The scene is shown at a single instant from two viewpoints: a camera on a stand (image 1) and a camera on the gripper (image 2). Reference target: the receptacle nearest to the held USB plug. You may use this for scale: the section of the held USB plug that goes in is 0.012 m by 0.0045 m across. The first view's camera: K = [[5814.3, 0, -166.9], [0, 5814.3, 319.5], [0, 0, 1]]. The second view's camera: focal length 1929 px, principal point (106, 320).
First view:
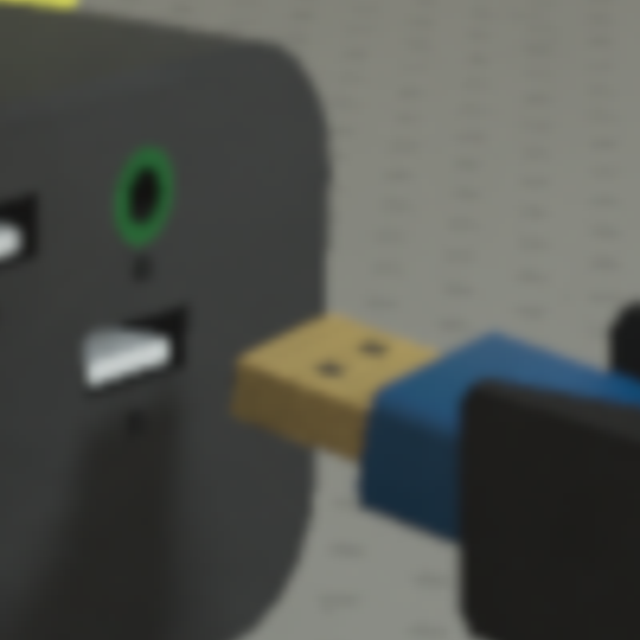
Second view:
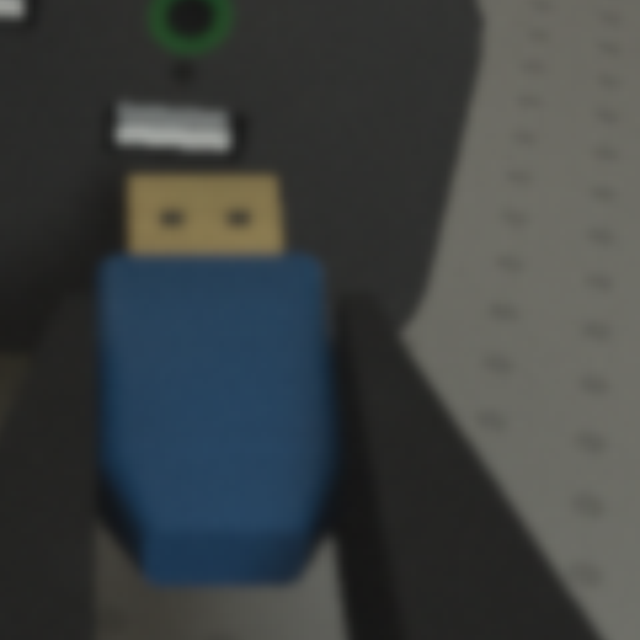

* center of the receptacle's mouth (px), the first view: (137, 351)
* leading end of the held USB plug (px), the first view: (280, 363)
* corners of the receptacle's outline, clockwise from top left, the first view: (88, 333), (188, 303), (185, 368), (85, 401)
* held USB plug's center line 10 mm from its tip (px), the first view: (400, 408)
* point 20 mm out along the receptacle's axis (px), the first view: (375, 401)
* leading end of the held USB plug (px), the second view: (200, 194)
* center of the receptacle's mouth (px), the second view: (174, 133)
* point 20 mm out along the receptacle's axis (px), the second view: (185, 262)
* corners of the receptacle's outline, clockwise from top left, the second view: (106, 103), (249, 114), (241, 162), (100, 152)
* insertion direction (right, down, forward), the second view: [-0.01, -0.58, 0.81]
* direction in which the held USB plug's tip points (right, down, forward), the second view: [-0.01, -0.69, 0.72]
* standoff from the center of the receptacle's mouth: 11.1 mm
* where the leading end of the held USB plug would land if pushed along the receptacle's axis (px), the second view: (194, 126)
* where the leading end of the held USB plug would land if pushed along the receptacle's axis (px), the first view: (150, 336)
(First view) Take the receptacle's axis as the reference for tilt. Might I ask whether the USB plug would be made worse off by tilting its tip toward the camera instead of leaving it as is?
Yes
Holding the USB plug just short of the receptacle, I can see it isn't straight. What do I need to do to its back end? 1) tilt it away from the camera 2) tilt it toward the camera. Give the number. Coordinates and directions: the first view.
2
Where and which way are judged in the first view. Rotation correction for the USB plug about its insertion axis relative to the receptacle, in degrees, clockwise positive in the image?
+6
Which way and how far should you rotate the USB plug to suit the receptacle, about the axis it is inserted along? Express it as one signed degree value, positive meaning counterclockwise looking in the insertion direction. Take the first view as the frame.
-6°
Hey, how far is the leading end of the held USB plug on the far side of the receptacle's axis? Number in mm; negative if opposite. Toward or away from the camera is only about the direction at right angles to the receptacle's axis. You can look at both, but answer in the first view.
1.3
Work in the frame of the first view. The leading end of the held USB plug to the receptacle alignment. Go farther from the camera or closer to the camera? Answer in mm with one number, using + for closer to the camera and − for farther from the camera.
1.3
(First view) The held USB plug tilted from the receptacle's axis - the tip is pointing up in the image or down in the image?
up
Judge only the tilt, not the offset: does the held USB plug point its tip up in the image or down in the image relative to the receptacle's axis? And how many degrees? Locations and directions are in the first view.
up, 8°
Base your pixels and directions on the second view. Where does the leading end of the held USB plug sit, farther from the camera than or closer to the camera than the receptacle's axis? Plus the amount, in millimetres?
closer, 0.5 mm
